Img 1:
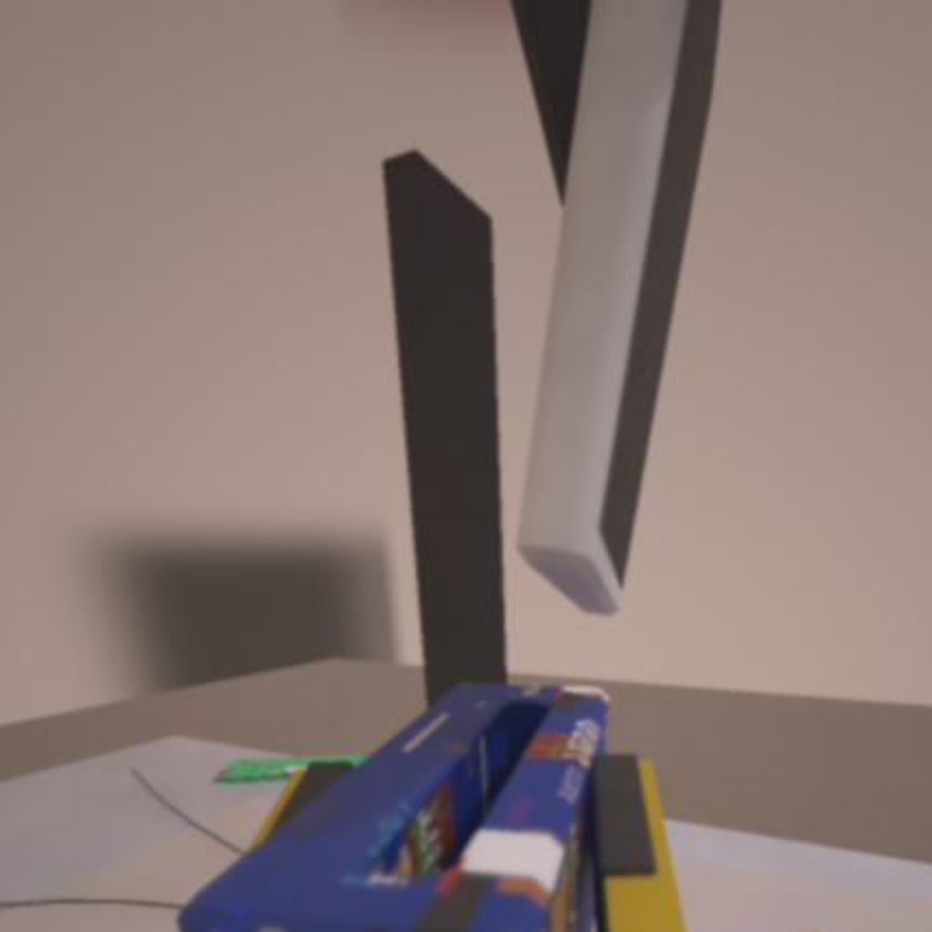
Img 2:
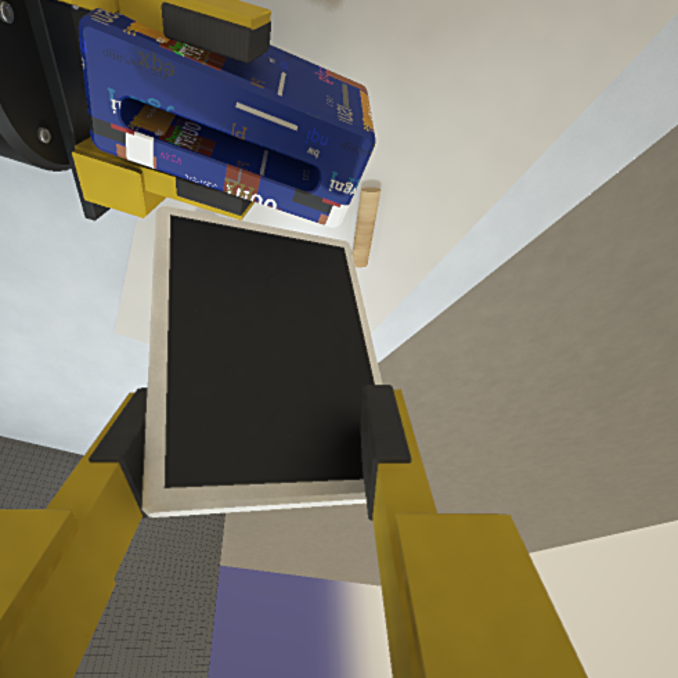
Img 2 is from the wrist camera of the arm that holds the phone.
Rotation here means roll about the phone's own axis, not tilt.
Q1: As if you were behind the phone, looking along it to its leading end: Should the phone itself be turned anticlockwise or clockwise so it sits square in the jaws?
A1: anticlockwise
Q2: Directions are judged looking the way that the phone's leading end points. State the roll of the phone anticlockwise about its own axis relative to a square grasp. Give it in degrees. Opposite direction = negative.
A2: -23
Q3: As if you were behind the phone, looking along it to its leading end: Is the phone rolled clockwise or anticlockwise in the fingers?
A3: clockwise
